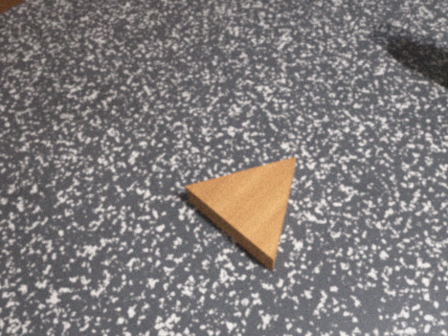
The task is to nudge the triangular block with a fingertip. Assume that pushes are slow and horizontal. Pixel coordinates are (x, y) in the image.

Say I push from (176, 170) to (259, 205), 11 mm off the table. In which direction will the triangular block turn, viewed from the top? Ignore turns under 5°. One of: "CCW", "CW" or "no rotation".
CCW
